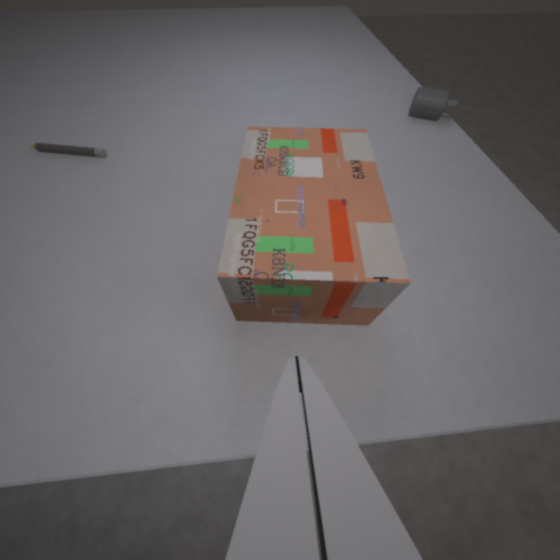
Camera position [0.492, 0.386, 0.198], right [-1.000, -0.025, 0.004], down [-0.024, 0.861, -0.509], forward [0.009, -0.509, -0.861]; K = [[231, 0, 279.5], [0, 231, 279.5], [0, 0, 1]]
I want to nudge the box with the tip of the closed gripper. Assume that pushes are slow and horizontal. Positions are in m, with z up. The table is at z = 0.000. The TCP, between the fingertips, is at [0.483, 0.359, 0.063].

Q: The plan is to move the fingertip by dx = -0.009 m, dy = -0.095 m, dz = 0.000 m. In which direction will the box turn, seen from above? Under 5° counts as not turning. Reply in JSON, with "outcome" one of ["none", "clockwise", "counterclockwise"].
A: {"outcome": "none"}

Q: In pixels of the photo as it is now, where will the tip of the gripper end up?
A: [306, 233]

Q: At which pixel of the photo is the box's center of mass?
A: [304, 220]

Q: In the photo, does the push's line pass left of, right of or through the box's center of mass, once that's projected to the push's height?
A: Through it
